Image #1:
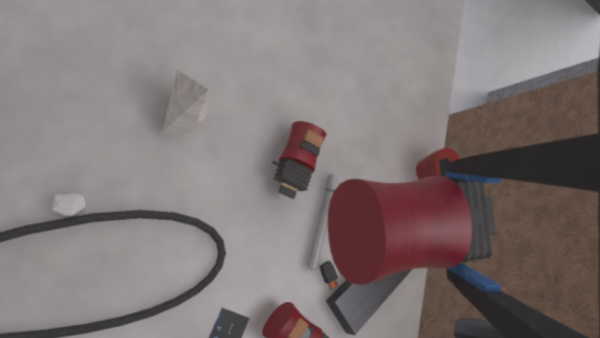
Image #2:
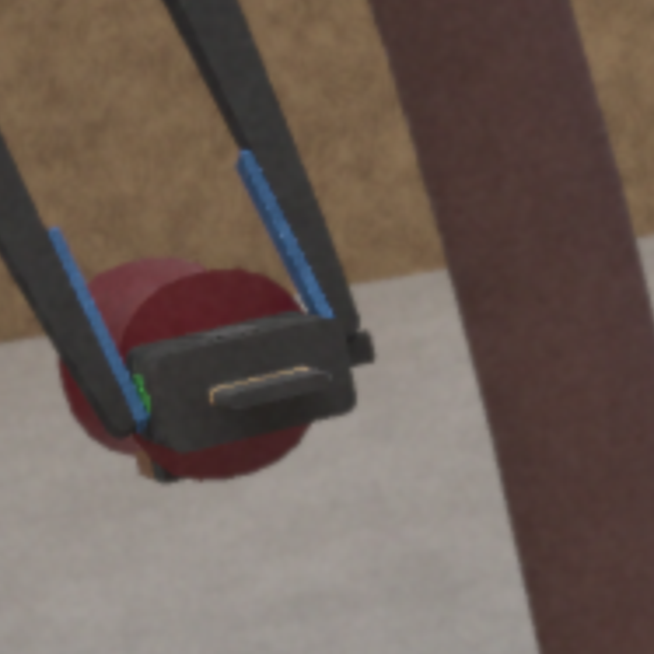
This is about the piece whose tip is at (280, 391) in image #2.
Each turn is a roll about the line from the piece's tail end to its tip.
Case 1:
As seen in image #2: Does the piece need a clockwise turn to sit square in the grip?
no
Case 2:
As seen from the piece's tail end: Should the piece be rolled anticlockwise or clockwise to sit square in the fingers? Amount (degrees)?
clockwise, 9.4°
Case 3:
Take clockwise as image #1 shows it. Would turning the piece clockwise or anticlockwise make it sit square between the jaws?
clockwise
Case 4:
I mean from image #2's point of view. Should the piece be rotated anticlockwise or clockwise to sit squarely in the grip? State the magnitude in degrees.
anticlockwise, 9.4°
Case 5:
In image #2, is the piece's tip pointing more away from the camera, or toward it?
toward
